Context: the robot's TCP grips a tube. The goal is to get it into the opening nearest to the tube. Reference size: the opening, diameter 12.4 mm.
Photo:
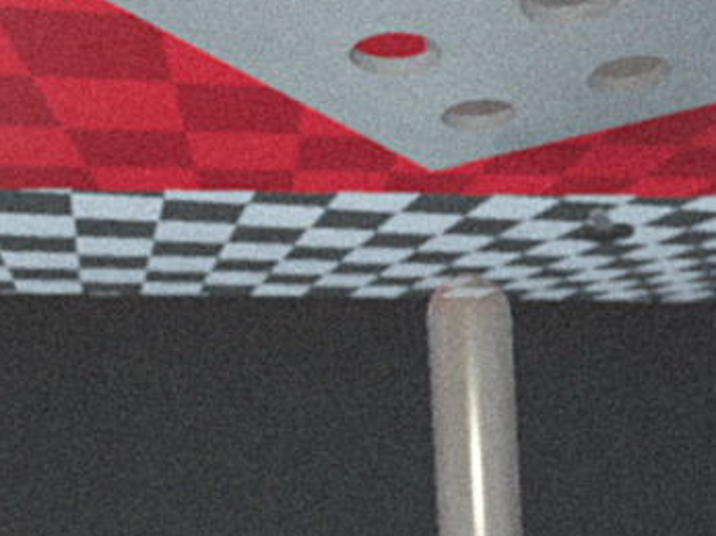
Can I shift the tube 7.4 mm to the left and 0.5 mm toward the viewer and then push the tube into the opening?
Yes. It's already straight, so go ahead.
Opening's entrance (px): x=395, y=55
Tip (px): x=467, y=275
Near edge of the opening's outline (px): x=392, y=31
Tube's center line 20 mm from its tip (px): x=474, y=423
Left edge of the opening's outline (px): x=349, y=57
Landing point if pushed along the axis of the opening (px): x=451, y=54
